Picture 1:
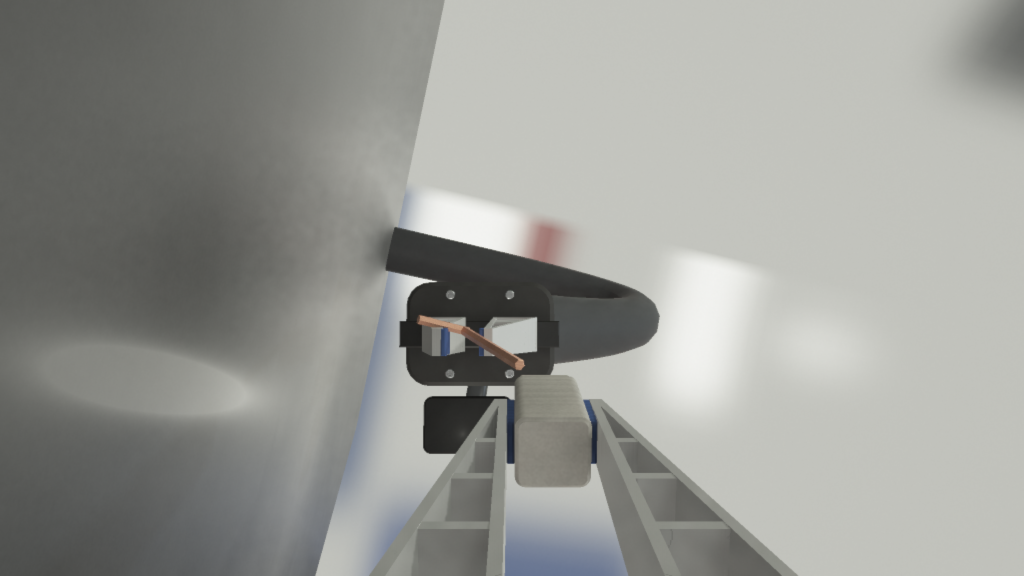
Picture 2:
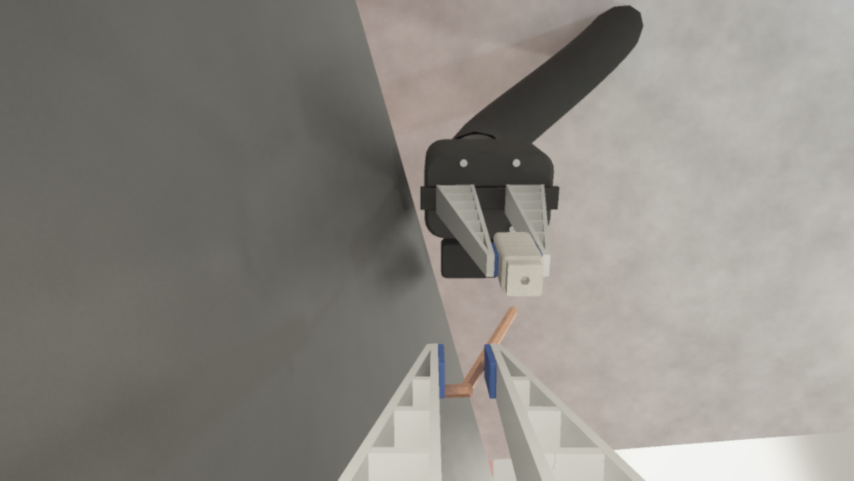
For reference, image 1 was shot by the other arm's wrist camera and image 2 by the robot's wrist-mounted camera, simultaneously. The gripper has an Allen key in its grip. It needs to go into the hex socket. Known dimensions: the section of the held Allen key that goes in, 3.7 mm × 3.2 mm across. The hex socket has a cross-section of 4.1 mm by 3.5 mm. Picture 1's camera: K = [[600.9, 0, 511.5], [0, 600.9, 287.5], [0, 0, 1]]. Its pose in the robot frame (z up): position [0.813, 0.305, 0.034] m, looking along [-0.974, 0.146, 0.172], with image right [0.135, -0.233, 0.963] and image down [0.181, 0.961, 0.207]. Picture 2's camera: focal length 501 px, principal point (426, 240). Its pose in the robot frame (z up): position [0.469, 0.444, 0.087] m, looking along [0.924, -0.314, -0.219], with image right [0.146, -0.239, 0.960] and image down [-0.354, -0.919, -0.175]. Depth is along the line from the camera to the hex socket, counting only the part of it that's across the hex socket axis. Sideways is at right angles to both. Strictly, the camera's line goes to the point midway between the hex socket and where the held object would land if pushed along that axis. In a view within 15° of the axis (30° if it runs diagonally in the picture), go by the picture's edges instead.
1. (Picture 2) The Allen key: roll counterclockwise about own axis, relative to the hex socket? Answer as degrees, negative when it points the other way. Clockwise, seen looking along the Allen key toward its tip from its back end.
18.2
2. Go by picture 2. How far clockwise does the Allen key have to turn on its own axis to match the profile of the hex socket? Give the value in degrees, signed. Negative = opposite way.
18.2
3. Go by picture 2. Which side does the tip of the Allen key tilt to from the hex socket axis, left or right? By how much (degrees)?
21.2° right
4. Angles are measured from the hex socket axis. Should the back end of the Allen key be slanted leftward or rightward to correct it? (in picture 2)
It should be slanted rightward.
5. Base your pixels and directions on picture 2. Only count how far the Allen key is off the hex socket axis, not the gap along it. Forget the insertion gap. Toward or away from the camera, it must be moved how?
Toward the camera
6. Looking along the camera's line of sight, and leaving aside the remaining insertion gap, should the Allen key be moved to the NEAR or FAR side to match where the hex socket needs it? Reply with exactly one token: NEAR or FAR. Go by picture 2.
NEAR
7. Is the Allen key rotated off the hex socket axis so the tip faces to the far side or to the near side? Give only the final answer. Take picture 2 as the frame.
far side
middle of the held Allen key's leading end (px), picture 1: (519, 364)
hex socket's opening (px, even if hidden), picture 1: (544, 397)
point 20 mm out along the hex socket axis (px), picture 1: (540, 376)
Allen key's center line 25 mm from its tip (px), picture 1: (490, 346)
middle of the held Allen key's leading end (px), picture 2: (513, 310)
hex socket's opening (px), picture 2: (525, 280)
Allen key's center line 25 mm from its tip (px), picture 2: (494, 341)
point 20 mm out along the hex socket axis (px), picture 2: (534, 302)
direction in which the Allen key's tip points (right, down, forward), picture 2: [0.40, -0.30, 0.87]
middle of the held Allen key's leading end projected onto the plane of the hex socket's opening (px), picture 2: (507, 292)
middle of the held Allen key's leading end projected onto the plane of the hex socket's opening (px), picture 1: (520, 380)
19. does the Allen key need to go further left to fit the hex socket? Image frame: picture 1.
no
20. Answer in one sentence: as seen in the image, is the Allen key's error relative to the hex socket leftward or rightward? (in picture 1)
Its error is leftward.
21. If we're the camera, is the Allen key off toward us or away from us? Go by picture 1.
toward us
